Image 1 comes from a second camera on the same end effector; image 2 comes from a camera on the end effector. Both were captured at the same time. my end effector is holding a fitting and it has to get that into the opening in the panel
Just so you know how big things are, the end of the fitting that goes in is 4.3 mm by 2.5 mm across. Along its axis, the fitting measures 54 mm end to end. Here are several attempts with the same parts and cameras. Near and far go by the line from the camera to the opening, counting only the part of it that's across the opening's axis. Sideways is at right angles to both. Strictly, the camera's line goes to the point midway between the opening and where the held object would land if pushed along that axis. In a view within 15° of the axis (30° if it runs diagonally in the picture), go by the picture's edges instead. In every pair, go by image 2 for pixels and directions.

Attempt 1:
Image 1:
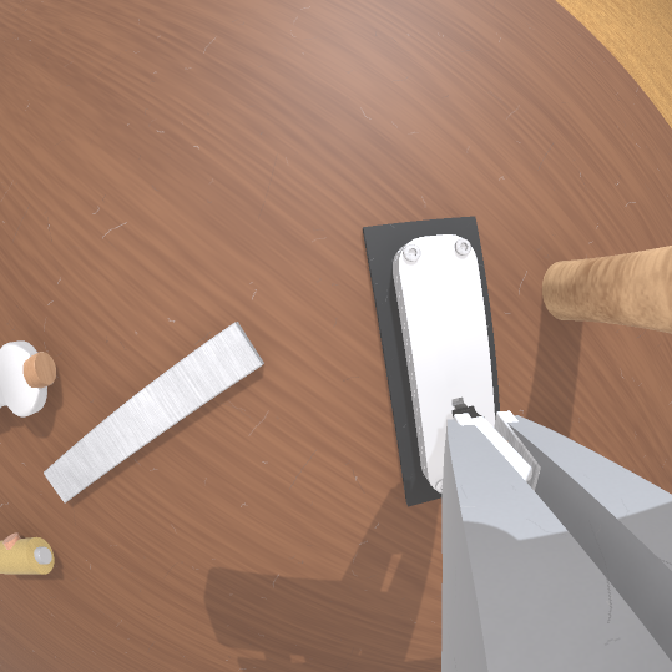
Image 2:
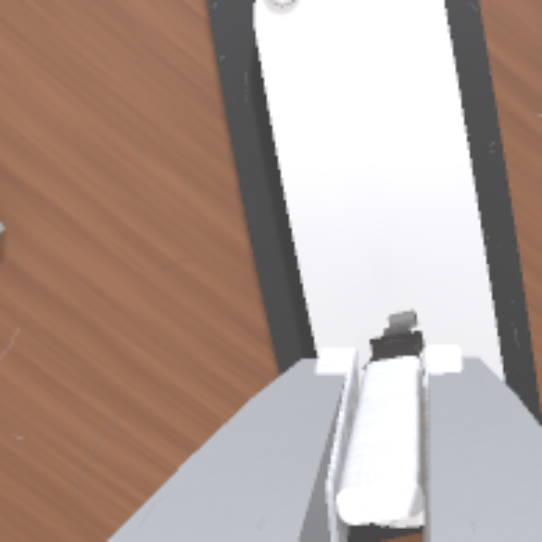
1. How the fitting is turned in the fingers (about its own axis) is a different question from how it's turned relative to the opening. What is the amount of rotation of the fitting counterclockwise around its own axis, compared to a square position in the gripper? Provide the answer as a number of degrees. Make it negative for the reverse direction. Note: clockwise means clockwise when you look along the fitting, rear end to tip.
10
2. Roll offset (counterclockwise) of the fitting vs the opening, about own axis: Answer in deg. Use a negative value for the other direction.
1
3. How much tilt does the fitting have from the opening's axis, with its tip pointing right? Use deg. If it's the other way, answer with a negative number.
8
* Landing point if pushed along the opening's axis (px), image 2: [394, 323]

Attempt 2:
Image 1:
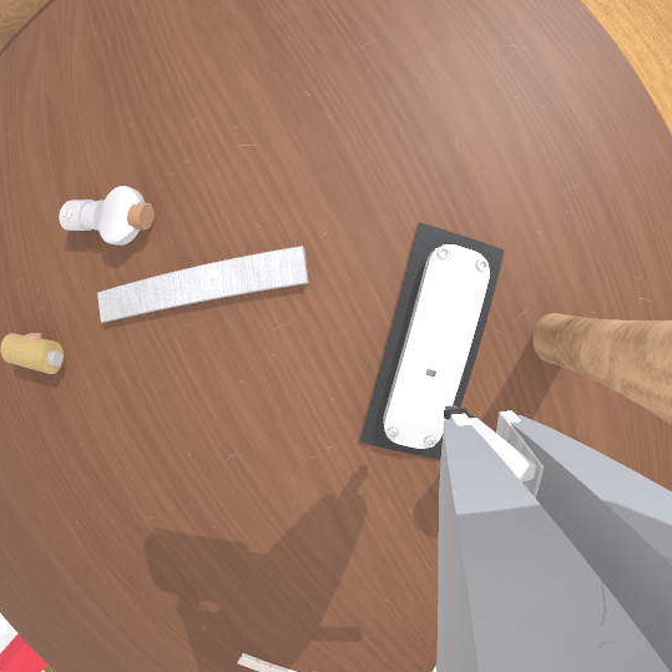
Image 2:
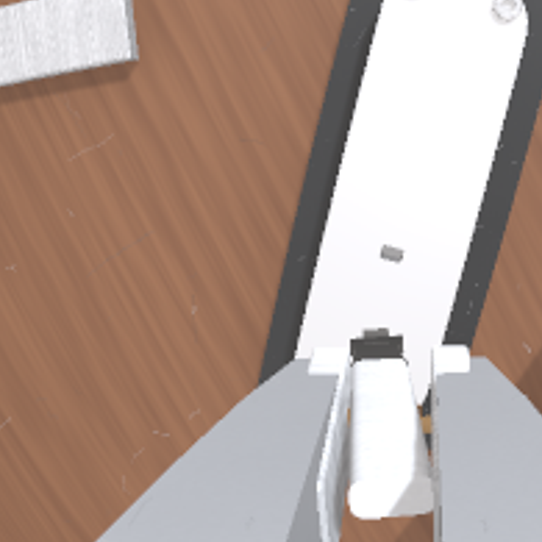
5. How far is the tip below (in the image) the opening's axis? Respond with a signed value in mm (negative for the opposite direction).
3.8
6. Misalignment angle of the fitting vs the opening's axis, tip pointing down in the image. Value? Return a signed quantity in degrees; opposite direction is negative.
1
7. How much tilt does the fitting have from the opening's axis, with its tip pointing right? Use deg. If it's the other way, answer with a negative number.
-5
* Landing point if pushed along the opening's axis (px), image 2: [387, 271]

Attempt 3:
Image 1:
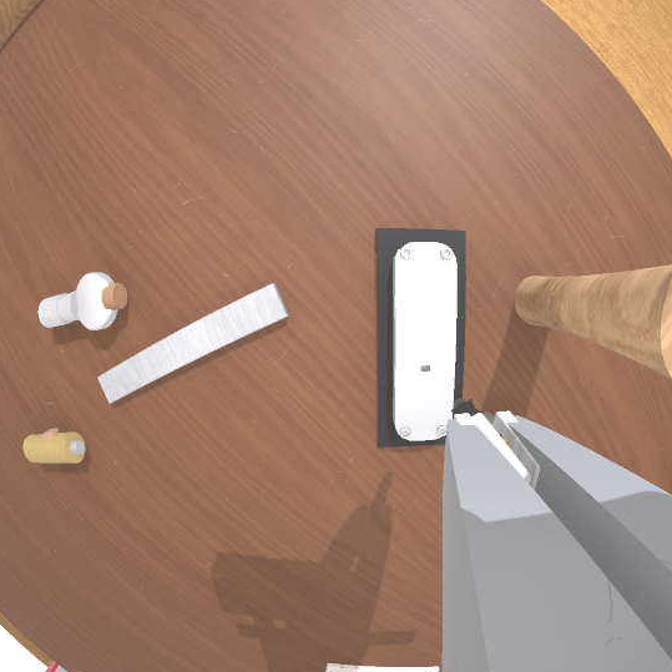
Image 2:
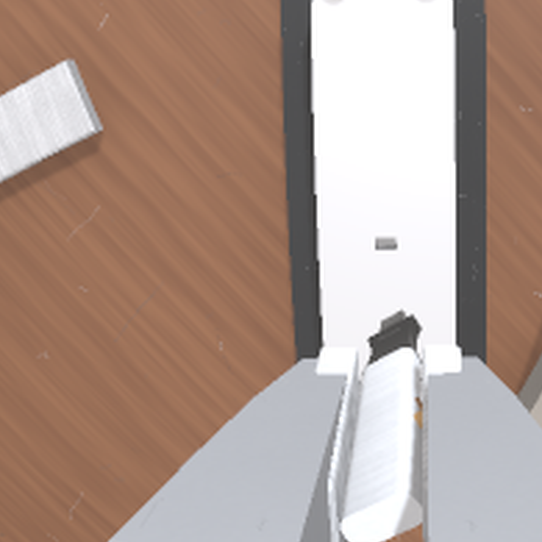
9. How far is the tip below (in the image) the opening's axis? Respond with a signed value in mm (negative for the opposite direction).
0.3
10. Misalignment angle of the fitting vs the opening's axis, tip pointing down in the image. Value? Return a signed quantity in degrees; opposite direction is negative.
-3
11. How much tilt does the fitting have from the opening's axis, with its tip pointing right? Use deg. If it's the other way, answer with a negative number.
1
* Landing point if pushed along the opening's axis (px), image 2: [396, 244]

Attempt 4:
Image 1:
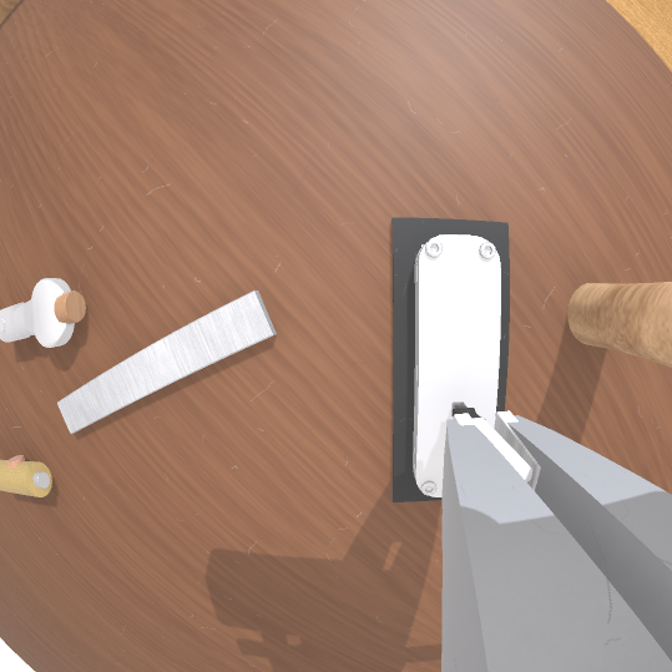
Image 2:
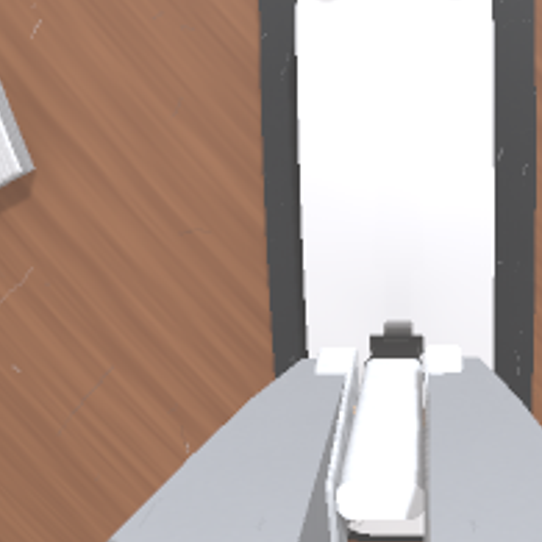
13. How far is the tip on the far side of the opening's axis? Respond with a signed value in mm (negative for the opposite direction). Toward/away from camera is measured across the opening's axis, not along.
-0.2
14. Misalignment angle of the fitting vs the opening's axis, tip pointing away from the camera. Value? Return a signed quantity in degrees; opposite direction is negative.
0
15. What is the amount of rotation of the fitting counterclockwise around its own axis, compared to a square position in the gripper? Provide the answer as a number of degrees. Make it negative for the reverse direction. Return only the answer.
0
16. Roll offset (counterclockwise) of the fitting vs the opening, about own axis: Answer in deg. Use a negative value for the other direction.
0
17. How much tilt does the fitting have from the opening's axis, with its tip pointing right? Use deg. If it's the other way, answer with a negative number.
0
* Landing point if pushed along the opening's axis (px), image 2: [398, 328]

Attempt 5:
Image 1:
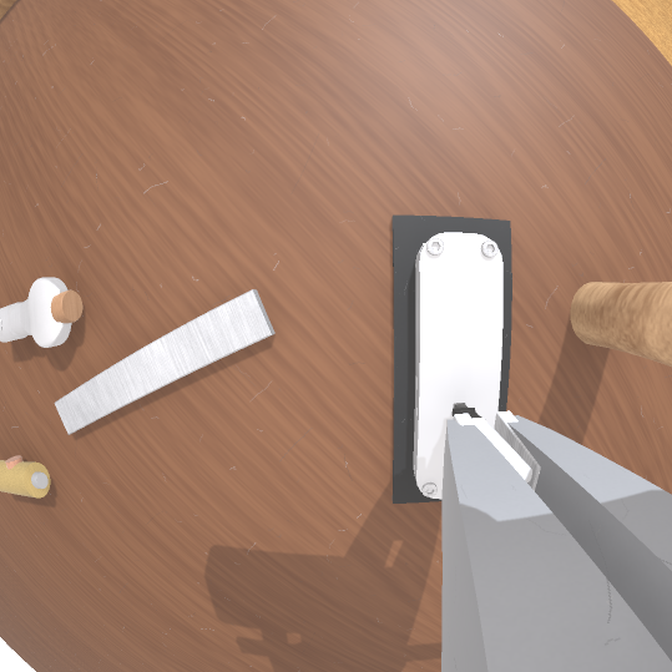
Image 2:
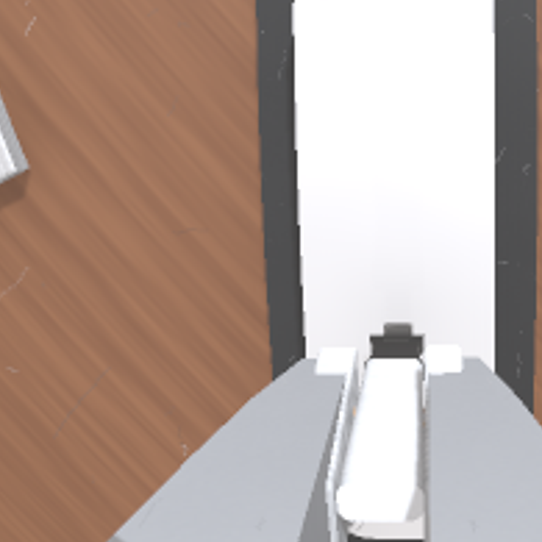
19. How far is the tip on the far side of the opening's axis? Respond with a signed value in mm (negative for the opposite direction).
0.0
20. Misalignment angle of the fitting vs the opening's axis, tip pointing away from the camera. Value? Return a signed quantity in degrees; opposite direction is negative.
0
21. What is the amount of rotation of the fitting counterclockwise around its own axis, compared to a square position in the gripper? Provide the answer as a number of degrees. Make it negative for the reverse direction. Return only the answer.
0
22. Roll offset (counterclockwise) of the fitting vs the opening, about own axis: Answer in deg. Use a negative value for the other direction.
0
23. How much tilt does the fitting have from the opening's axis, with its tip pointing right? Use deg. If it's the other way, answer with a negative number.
0
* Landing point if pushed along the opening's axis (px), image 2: [398, 331]

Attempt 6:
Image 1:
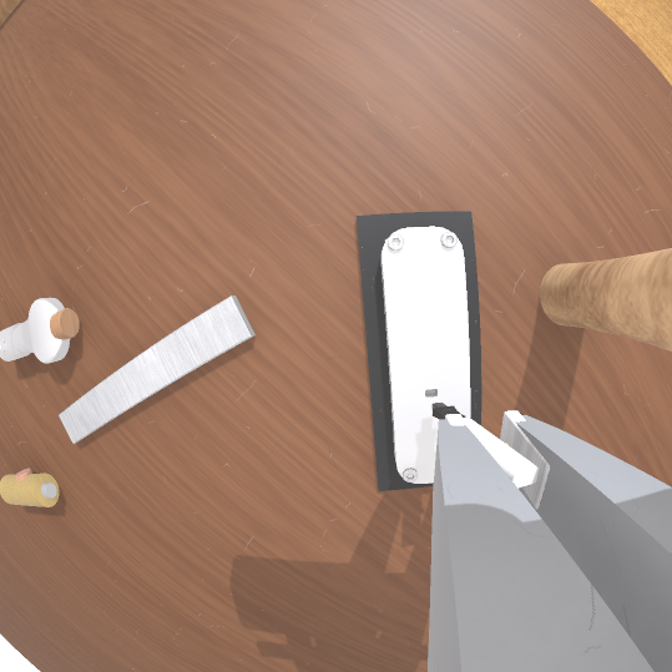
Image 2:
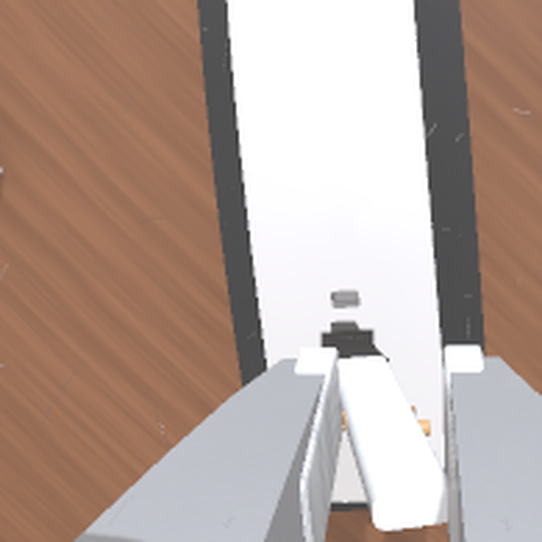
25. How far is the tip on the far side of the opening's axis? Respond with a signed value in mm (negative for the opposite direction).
2.0
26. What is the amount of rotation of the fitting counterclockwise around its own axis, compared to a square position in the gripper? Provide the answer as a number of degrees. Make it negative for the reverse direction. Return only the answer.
0
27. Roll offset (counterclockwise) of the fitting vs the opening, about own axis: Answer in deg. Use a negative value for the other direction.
-4
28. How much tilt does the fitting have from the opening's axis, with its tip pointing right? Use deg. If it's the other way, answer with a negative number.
-13
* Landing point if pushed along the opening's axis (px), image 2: [348, 311]
